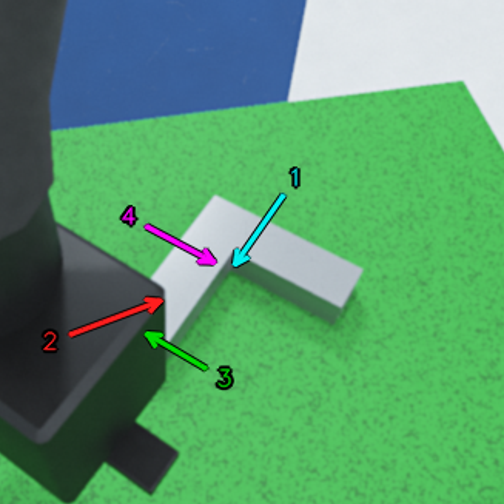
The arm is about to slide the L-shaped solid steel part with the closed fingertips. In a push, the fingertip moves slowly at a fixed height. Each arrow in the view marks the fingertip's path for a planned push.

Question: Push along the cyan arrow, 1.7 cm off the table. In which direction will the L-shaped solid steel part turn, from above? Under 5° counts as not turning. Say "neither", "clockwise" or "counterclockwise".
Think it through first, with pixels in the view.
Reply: The push goes from (283, 195) to (235, 264).
In the view, it goes mostly down.
The center of mass is at (232, 273). Projected to the push's height, it's at (233, 267).
The push's line passes through the center of mass.
Pushing down, through the center of mass, slides it with almost no turn.
Answer: neither
